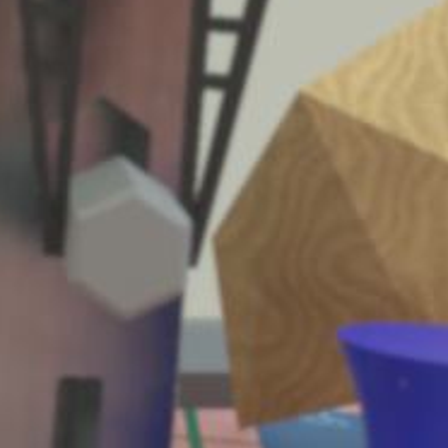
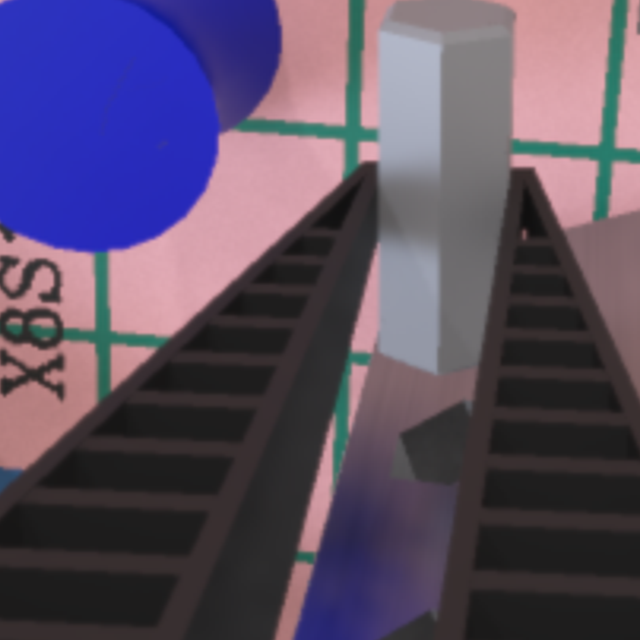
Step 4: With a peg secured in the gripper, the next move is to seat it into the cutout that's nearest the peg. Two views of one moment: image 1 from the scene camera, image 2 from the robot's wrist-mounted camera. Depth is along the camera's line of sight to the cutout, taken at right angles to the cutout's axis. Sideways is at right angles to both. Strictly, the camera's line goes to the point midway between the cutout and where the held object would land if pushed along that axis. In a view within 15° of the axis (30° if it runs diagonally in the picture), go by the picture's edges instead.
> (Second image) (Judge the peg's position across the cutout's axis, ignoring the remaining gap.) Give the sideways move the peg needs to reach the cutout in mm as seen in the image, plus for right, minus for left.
-2.6 mm
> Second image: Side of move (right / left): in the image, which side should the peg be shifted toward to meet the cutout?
Left
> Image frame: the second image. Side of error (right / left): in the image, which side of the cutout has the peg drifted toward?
Right
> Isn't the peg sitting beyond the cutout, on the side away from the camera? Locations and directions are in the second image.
Yes
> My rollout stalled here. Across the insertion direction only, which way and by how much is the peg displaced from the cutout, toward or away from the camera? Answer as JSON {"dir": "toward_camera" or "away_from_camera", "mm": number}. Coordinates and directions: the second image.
{"dir": "away_from_camera", "mm": 6.6}
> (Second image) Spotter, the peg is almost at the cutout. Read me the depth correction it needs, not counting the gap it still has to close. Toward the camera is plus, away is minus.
+6.6 mm
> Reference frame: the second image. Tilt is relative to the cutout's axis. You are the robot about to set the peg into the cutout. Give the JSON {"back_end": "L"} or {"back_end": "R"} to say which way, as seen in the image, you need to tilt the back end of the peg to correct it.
{"back_end": "L"}
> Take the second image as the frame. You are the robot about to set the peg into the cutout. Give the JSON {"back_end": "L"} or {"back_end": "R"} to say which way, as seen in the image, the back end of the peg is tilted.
{"back_end": "R"}
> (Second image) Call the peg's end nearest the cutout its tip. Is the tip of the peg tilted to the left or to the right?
The tip is tilted to the left.
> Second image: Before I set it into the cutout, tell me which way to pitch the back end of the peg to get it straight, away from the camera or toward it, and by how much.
Away from the camera by 5°
